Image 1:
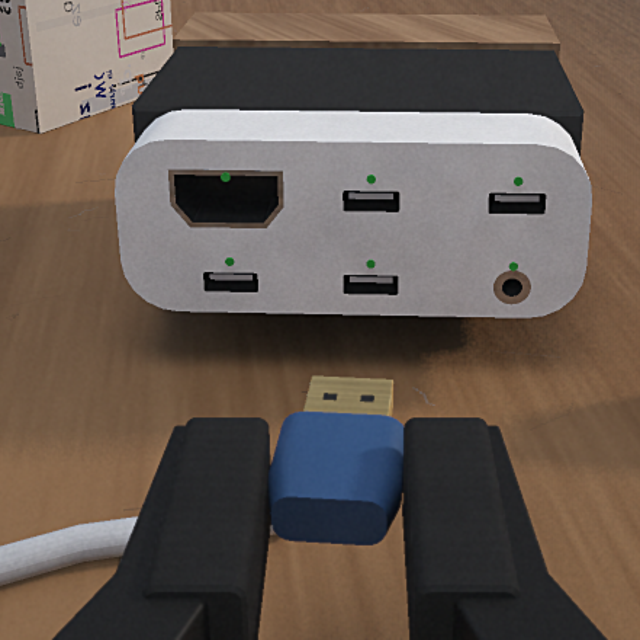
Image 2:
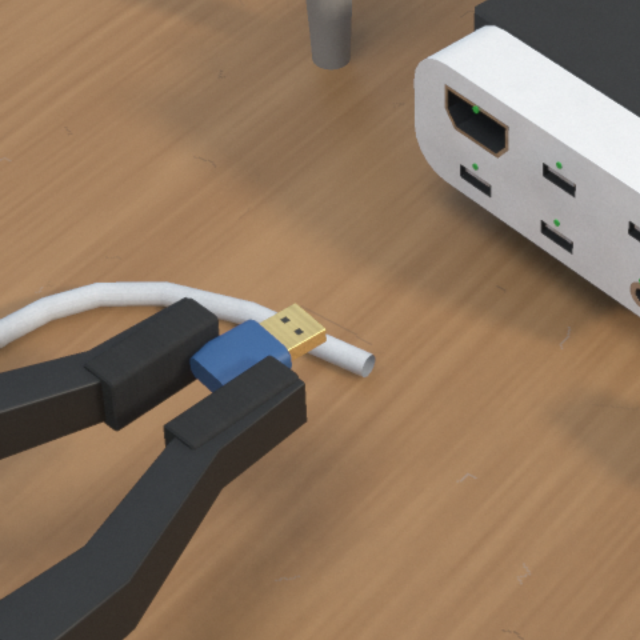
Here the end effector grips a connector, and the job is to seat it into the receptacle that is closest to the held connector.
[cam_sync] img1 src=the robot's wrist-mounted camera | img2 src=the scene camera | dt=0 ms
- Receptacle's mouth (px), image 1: (371, 201)
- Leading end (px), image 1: (352, 390)
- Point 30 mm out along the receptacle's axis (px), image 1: (366, 258)
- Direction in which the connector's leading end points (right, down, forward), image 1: [0.09, -0.39, 0.92]
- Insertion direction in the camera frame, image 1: [0.04, -0.38, 0.92]
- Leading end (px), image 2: (311, 321)
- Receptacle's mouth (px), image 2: (559, 180)
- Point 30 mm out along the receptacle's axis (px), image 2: (475, 231)
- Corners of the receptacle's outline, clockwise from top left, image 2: (542, 162), (575, 184), (575, 198), (542, 176)
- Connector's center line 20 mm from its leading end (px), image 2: (243, 359)
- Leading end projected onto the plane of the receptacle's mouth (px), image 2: (559, 169)
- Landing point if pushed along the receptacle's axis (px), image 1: (370, 185)

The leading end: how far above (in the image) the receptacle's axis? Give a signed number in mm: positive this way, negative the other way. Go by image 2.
2.4

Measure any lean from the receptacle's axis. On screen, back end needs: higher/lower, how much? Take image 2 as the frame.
Lower, 2.1°

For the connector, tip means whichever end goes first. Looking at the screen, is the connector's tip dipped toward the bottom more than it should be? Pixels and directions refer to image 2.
Yes

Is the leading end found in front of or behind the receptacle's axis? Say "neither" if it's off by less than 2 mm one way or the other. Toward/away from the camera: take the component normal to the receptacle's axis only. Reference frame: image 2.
In front

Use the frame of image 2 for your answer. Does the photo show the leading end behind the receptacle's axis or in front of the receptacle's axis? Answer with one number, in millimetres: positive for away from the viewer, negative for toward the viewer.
-2.8
